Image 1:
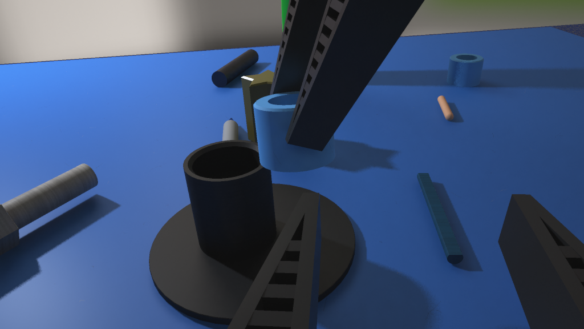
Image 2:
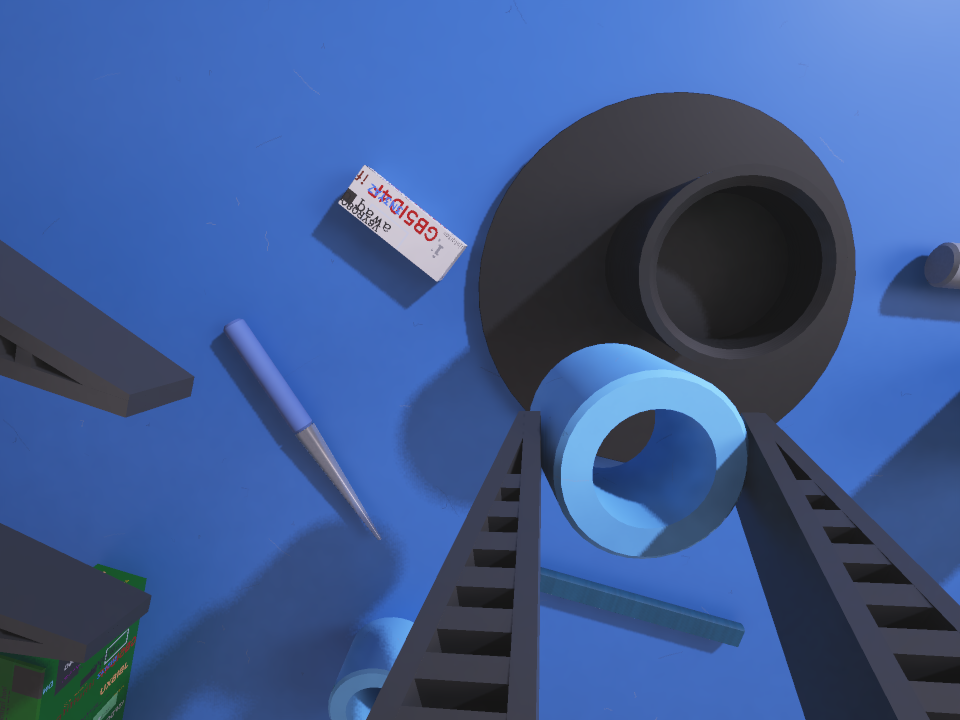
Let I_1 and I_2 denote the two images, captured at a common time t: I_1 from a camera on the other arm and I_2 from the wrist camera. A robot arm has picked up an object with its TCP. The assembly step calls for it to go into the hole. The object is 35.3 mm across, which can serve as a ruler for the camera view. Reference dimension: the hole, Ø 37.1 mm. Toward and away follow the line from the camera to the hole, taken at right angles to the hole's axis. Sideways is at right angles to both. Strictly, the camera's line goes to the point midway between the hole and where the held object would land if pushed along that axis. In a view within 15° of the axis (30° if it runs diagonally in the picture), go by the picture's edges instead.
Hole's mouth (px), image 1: (226, 158)
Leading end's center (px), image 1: (297, 157)
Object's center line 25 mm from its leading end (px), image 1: (293, 105)
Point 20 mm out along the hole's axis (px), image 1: (221, 124)
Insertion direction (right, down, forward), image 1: [0.05, 0.87, 0.48]
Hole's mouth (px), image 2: (741, 270)
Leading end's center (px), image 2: (607, 421)
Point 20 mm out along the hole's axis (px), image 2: (783, 274)
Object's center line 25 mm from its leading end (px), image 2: (648, 463)
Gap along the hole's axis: 11.1 mm
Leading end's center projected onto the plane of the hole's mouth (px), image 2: (599, 407)
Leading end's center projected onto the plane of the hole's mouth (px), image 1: (298, 178)

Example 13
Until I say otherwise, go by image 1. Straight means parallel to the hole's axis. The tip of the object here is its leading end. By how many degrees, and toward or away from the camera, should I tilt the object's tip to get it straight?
8.1 degrees, away from the camera.

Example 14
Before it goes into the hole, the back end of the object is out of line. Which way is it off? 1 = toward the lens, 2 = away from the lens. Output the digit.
2

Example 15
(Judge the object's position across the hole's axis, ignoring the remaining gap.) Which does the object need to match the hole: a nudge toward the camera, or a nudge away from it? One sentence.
It needs a nudge away from the camera.

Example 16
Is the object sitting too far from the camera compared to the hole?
No

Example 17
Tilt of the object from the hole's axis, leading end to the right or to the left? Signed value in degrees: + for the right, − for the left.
0.7
